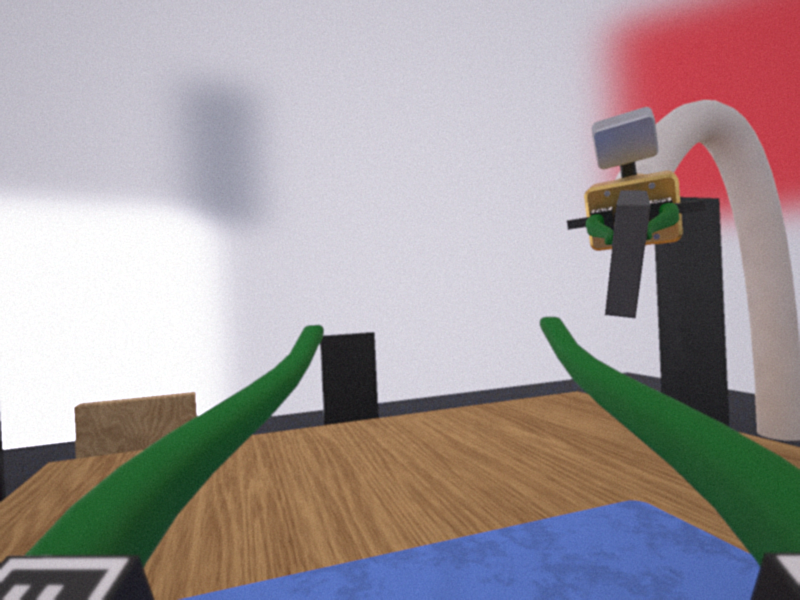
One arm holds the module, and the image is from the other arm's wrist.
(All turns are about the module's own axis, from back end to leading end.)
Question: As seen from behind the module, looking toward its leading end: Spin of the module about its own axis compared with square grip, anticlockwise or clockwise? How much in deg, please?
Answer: Anticlockwise, 11°
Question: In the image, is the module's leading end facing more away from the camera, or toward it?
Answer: Toward
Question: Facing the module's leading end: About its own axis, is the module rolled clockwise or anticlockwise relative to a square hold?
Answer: Clockwise
